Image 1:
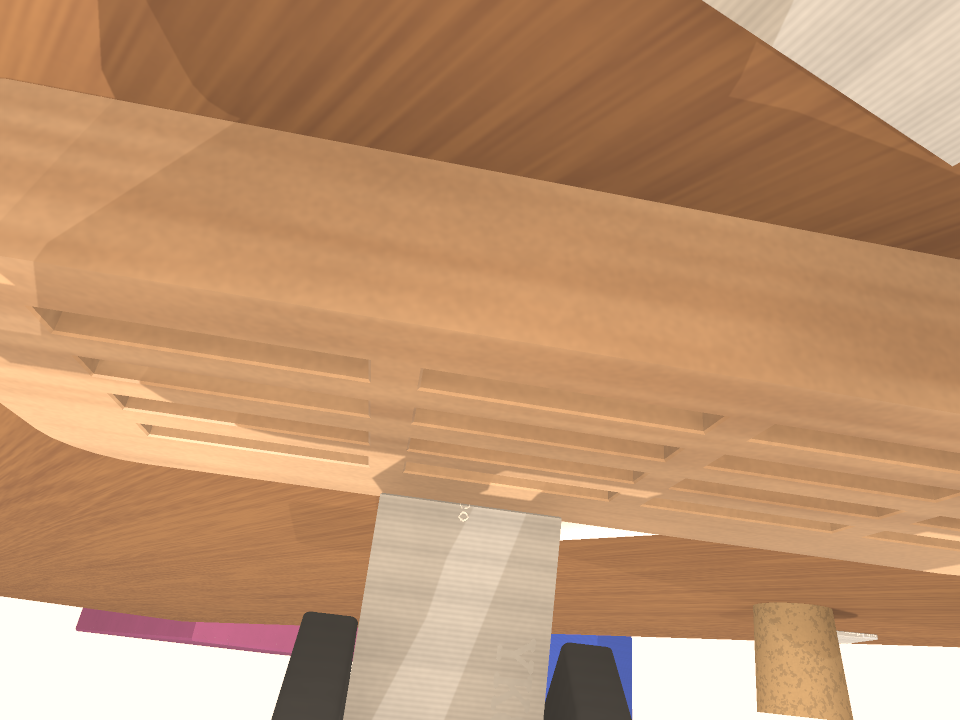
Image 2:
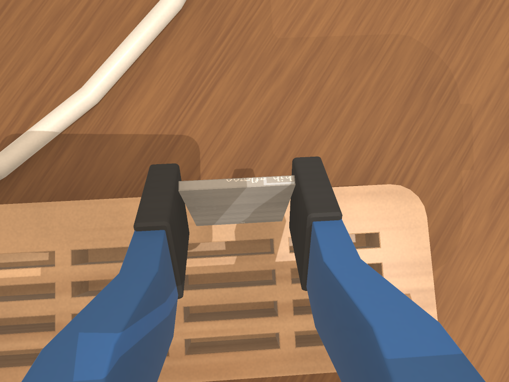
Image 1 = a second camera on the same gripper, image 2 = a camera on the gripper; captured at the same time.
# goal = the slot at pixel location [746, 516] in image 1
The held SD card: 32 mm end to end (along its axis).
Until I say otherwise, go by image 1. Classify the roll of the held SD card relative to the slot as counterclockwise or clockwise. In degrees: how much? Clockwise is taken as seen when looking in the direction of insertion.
0 degrees
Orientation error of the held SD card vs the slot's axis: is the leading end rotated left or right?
right
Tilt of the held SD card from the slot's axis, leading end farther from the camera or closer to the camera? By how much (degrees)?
closer, 11 degrees
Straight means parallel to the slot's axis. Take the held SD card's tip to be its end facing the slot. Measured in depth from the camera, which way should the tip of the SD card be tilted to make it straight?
Away from the camera
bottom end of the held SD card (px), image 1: (471, 505)
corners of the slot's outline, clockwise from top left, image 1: (642, 505), (655, 498), (852, 526), (831, 532)
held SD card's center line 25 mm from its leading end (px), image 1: (444, 713)
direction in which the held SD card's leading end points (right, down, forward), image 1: [0.13, -0.96, 0.26]
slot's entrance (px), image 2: (118, 255)
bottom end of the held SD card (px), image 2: (239, 220)
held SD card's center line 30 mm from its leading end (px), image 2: (237, 185)
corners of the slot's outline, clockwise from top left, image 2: (70, 250), (165, 244), (165, 259), (70, 265)
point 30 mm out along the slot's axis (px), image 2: (73, 262)
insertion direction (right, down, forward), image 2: [-0.04, 0.11, 0.99]
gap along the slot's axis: 1.5 mm
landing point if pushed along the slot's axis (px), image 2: (239, 220)
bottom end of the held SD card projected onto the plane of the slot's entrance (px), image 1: (472, 494)
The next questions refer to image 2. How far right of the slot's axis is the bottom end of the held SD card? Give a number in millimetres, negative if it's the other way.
33.8
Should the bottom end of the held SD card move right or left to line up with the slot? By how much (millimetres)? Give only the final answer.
left, 33.8 mm
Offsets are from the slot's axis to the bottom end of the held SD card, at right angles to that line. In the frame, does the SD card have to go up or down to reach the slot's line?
It has to go down in the frame.
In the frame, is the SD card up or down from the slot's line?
It's up from the line in the frame.
